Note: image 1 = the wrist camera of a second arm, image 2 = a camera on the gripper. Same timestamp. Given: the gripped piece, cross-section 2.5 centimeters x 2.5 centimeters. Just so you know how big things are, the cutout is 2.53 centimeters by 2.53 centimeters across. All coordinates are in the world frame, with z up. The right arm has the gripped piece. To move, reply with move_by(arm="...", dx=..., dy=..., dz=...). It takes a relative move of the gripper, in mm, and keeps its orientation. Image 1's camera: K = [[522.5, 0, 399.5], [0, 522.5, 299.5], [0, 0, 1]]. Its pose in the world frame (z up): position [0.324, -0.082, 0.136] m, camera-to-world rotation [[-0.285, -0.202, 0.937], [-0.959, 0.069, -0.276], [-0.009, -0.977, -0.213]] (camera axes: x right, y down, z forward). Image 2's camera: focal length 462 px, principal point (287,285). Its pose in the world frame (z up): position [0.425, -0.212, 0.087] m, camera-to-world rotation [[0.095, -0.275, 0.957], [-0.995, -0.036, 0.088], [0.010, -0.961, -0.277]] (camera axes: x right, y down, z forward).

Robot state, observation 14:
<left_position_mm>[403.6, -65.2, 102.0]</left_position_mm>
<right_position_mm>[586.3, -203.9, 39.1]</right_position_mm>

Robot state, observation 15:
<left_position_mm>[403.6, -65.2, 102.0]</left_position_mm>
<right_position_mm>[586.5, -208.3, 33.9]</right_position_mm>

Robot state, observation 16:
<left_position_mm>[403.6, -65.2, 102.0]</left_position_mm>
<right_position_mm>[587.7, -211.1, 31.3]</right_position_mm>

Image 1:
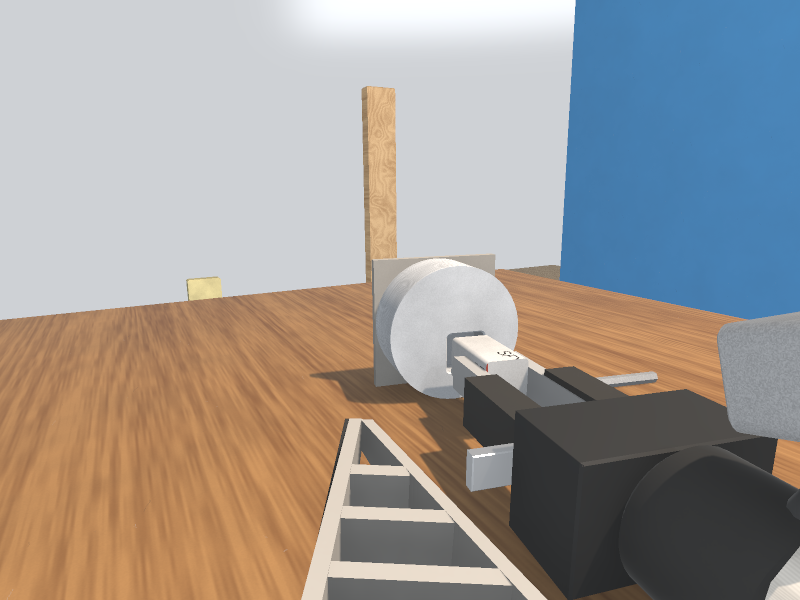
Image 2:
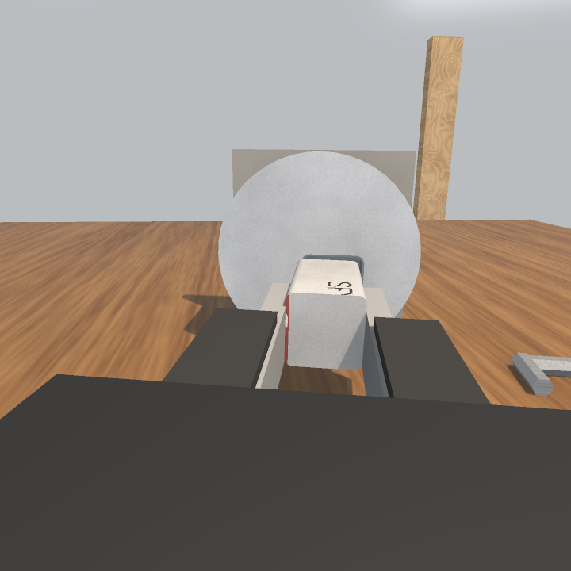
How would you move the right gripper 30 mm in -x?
move_by(arm="right", dx=-30.0, dy=0.0, dz=0.0)
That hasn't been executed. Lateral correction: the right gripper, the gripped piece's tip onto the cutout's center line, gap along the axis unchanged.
move_by(arm="right", dx=0.0, dy=-2.0, dz=-1.6)
